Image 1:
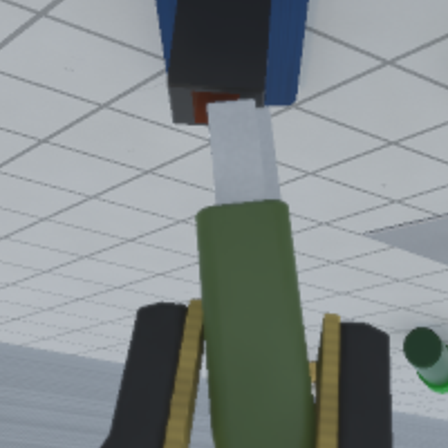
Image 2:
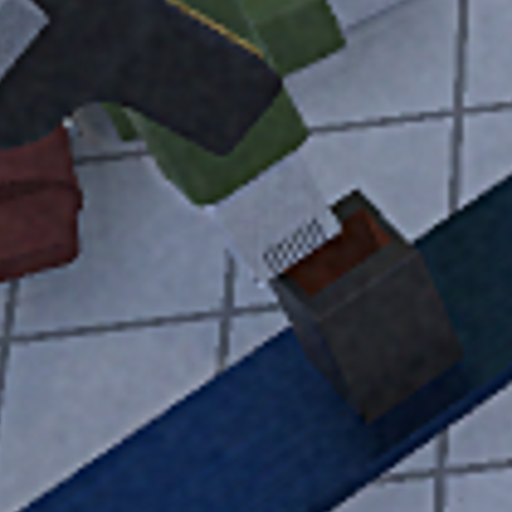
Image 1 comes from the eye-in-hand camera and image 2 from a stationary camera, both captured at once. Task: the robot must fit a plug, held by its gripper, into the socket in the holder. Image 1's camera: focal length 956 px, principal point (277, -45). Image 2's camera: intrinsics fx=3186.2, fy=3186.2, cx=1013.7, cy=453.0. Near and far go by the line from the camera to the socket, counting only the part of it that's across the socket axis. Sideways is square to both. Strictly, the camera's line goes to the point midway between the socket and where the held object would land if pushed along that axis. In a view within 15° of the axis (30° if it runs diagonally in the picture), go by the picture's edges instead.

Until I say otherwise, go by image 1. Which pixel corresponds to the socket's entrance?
(216, 109)
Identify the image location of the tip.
(231, 116)
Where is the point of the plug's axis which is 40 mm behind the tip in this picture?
(262, 421)
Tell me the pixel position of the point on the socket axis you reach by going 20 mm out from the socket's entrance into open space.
(203, 243)
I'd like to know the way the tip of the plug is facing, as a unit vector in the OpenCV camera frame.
[-0.12, -0.84, 0.53]
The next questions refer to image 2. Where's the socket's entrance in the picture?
(336, 252)
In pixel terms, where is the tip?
(288, 246)
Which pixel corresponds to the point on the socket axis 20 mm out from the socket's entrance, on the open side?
(284, 143)
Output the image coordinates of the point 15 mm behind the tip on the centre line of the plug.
(236, 154)
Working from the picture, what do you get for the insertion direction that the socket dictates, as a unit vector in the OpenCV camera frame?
[0.12, 0.56, 0.82]
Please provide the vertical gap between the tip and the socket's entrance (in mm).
2.8 mm
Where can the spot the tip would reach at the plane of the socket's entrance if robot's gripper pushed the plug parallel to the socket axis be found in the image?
(295, 261)
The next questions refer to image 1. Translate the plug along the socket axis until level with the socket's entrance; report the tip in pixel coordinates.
(232, 98)
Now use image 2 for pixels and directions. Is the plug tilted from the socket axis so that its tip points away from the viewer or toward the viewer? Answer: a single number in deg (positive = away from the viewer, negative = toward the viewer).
-10
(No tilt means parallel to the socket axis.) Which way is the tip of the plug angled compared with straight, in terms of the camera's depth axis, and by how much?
Toward the camera, 10°
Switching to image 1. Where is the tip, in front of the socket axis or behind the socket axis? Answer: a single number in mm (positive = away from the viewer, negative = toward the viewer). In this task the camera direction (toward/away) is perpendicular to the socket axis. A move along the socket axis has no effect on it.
-4.4
